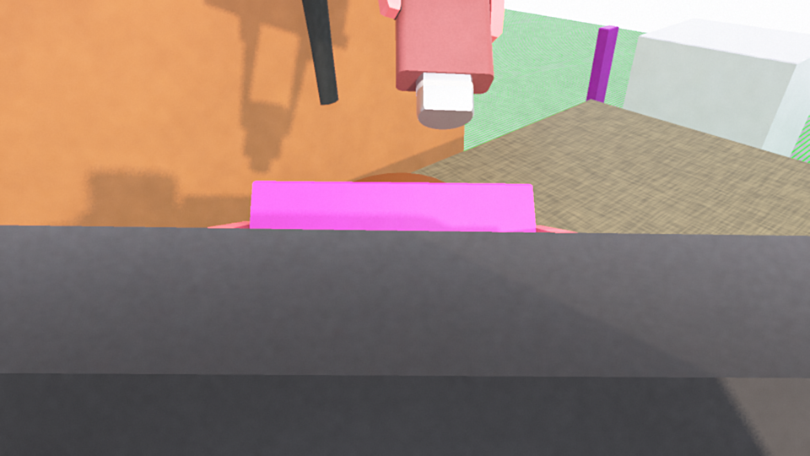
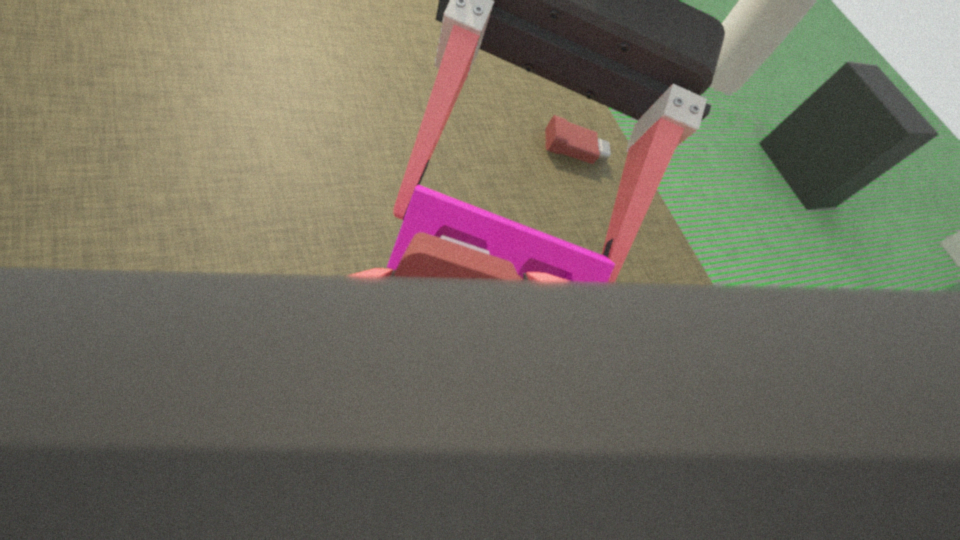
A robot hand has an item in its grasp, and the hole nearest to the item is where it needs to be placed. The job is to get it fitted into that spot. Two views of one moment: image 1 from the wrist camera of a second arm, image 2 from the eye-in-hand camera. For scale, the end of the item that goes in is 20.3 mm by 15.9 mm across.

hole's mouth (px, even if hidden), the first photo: (446, 198)
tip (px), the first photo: (445, 117)
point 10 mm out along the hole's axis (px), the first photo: (445, 171)
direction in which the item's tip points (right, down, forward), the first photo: [0.01, 0.97, -0.25]
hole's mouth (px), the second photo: (459, 248)
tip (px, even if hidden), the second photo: (460, 258)
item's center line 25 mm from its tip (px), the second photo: (459, 274)
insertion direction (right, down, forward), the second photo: [-0.03, -0.22, 0.98]
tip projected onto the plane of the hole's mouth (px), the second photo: (460, 243)
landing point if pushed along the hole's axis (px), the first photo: (447, 197)

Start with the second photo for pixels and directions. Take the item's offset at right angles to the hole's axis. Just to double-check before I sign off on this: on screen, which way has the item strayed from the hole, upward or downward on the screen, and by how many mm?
Upward, 2 mm

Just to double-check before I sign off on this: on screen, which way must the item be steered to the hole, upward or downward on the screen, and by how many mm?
Downward, 2 mm

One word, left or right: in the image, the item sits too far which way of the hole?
right

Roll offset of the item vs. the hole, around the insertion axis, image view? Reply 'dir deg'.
ccw 2

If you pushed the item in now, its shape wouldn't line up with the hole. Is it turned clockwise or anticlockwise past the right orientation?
It's turned anticlockwise past it.

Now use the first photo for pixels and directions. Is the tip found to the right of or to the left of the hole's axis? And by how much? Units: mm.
0 mm

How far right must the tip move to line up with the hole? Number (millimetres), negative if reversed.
0
